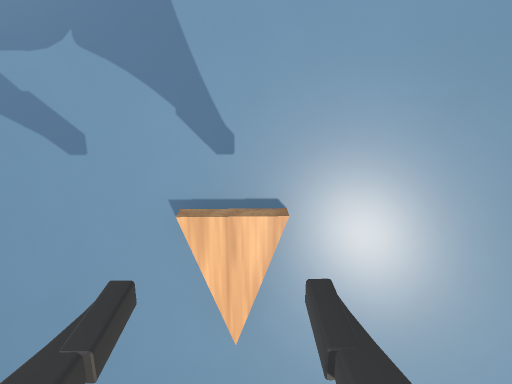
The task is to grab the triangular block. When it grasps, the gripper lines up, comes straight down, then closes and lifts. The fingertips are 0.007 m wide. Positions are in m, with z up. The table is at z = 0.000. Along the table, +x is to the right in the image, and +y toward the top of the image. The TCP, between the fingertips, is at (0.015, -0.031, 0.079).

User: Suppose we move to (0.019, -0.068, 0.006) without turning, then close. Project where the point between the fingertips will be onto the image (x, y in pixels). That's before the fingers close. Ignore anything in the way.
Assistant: (237, 279)

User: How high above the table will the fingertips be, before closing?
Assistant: 0.006 m

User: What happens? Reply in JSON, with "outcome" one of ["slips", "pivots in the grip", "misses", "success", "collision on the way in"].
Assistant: {"outcome": "success"}
